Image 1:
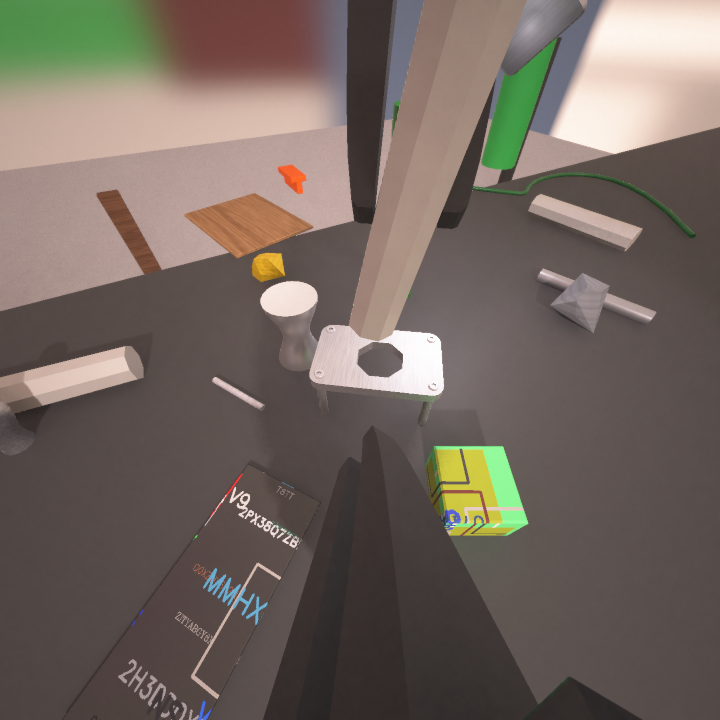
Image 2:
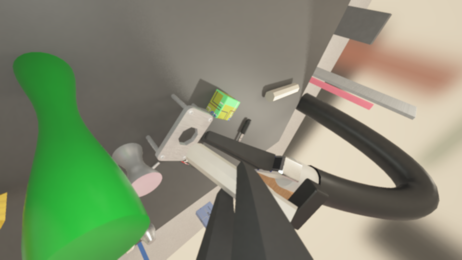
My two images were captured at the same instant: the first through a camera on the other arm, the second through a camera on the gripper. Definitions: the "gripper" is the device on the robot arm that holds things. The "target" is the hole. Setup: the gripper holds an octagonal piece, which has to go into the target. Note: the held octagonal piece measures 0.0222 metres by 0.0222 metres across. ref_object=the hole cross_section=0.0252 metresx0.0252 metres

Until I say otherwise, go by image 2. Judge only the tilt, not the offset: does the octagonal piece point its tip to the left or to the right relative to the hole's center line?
Left
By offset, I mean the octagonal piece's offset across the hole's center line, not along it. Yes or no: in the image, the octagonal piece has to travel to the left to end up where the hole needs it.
No
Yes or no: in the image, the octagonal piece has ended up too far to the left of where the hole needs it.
Yes
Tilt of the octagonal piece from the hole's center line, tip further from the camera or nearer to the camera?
Further
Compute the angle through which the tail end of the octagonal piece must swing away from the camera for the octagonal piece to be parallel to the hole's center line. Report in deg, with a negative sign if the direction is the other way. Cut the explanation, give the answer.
4
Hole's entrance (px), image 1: x=380, y=358
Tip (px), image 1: x=371, y=323
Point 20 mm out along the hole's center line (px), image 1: x=382, y=332
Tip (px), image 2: x=194, y=152
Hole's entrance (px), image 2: x=188, y=136
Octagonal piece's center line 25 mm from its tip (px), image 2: x=210, y=164
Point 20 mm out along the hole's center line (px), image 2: x=198, y=147
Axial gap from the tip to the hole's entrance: 22.2 mm
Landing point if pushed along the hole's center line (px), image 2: x=183, y=140
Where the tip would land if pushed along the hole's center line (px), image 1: x=369, y=353
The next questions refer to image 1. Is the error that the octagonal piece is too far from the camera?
Yes
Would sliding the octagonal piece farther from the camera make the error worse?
Yes
